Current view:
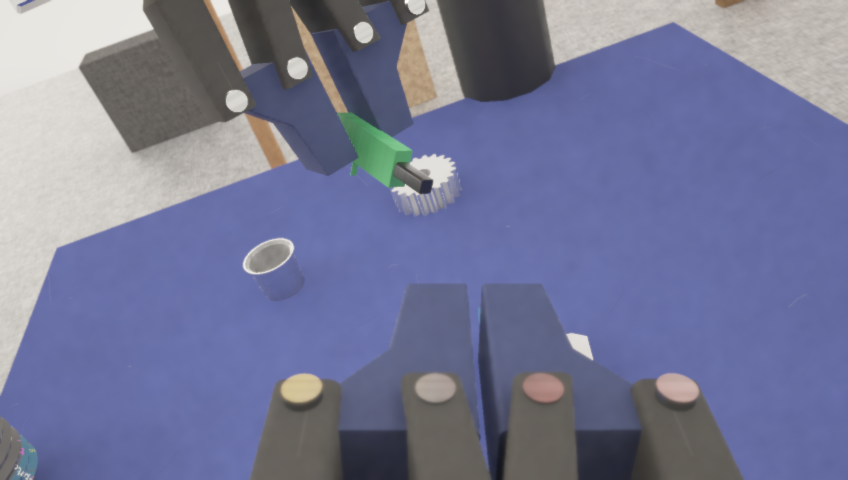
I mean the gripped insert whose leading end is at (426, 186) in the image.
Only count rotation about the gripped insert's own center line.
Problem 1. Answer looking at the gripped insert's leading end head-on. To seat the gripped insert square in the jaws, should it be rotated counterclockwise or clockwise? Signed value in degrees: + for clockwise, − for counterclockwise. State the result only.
-30

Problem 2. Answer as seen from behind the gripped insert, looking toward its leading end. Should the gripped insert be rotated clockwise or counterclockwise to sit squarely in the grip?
Clockwise

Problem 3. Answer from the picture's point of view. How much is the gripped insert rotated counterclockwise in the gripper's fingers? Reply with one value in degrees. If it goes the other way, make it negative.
-30
